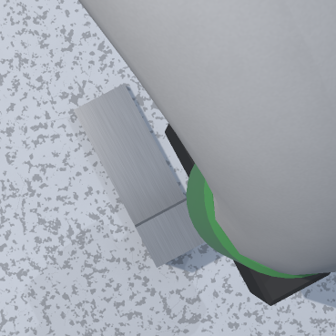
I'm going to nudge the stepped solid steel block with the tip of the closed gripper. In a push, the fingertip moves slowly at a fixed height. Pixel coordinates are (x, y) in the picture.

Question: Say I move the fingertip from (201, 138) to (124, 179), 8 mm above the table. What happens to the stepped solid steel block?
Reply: It slides, and turns counterclockwise by about 35° (seen from above).
